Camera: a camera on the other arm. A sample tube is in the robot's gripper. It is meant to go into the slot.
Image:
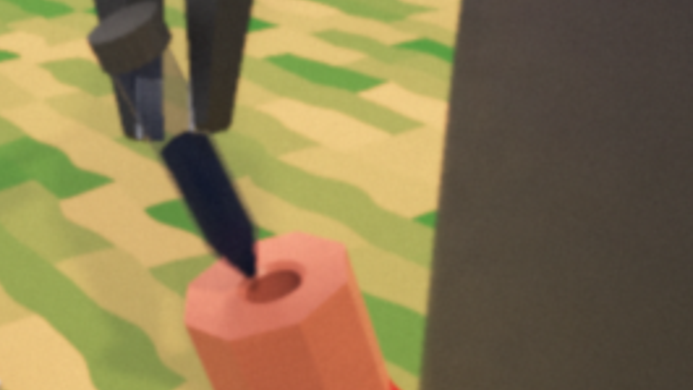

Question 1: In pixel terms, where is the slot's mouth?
[271, 281]

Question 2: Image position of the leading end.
[252, 276]

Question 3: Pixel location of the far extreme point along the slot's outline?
[265, 267]

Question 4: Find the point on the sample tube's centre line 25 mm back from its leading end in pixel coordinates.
[217, 209]

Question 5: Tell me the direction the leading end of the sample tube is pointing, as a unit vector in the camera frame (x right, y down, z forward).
[0.33, 0.78, 0.53]

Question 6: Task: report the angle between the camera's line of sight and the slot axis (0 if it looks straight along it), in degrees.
59

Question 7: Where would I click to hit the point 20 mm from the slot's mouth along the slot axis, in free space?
[249, 224]

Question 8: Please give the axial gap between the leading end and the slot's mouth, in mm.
0.4

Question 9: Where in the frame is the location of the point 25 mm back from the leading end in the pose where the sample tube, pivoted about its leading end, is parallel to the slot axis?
[225, 204]

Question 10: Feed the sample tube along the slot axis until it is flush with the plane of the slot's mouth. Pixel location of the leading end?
[253, 277]

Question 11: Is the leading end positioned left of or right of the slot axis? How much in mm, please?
4.5 mm left

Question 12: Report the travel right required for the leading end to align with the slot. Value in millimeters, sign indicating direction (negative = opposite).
4.5

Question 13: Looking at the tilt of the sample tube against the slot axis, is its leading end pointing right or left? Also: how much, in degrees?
6 deg right

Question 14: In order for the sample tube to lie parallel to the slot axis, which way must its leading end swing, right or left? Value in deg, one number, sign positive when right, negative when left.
-6

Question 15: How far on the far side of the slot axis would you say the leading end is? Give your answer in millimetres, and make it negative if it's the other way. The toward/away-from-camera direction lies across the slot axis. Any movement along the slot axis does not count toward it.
6.0

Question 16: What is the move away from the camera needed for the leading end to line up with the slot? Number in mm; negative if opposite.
-6.0
